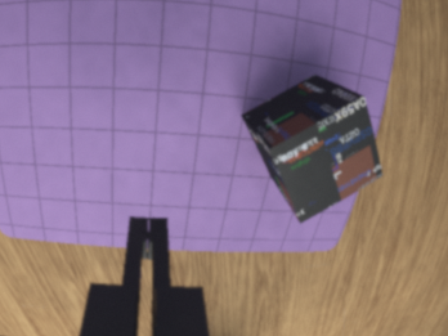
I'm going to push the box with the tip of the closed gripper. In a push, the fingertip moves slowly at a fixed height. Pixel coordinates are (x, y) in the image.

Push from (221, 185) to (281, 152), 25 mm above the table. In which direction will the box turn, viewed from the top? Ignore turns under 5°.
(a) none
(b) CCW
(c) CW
a
